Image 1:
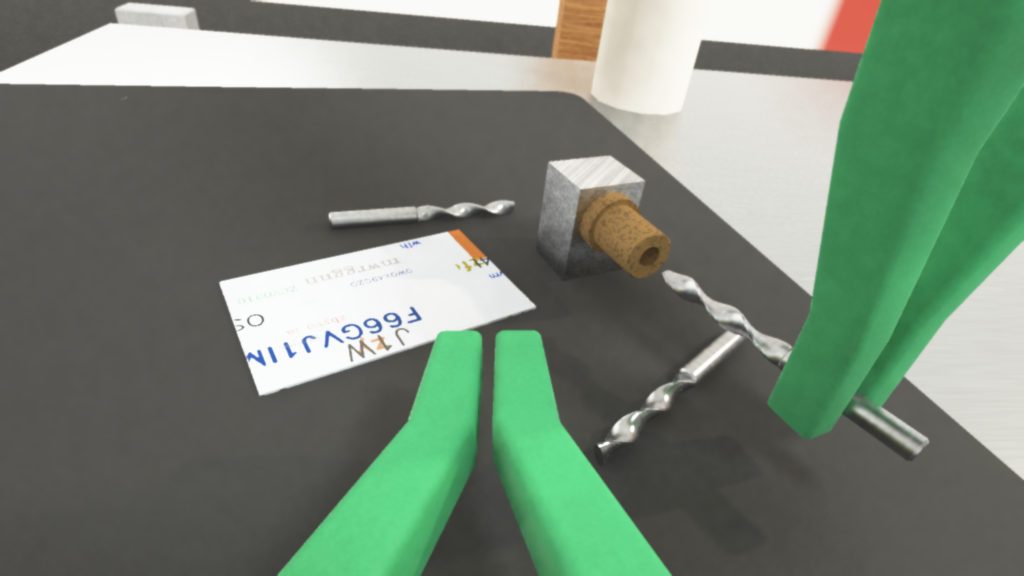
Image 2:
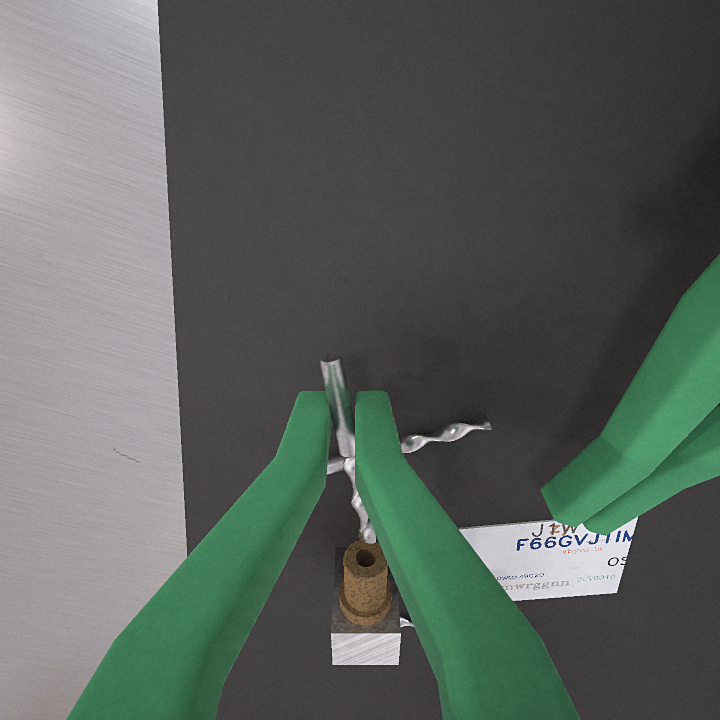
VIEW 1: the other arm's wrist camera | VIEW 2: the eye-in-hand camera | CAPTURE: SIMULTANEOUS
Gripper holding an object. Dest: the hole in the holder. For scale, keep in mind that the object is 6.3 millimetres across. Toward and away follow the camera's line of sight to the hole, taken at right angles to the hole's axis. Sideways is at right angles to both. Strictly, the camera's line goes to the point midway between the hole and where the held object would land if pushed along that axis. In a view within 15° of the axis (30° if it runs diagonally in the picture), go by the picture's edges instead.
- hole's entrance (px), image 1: (649, 257)
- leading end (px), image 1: (667, 274)
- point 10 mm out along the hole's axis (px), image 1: (669, 274)
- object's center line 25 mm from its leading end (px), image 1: (735, 322)
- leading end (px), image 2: (367, 539)
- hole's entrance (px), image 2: (365, 557)
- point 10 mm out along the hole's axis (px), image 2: (365, 539)
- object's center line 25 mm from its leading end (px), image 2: (357, 488)
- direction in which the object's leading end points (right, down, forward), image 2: [0.15, 0.87, 0.46]
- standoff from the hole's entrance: 10 mm
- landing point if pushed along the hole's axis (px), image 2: (367, 557)
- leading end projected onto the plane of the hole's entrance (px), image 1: (647, 257)

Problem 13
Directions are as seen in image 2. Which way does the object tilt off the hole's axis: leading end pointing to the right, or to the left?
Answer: right

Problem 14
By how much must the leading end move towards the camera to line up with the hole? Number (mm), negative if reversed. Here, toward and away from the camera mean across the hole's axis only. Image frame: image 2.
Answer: 0

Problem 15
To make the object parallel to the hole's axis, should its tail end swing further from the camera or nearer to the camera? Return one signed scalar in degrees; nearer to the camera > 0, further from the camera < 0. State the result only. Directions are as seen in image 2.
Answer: 0

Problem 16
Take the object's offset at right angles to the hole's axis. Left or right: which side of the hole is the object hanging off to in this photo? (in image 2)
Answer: right

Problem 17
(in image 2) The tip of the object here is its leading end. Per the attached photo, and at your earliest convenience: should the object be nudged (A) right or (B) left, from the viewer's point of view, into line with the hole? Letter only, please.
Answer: B
